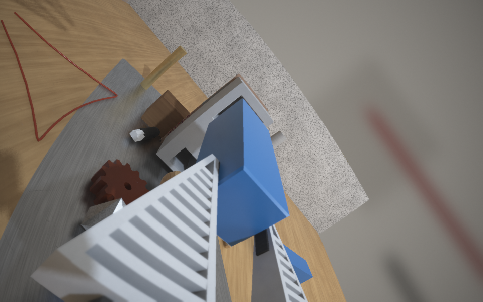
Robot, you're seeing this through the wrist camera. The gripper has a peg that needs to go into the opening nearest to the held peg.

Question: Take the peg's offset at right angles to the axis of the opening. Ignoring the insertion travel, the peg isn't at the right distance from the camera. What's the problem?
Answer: It's too close to the camera.
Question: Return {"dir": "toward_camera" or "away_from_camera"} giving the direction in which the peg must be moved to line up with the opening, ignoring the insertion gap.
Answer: {"dir": "away_from_camera"}
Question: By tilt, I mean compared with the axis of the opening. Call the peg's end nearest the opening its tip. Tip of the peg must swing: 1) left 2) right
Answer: 1
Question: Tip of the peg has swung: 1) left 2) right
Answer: 2
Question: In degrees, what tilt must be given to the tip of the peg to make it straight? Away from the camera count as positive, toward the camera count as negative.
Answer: +3°
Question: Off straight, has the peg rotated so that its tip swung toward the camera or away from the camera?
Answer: Toward the camera
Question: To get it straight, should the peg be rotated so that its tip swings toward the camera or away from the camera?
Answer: Away from the camera
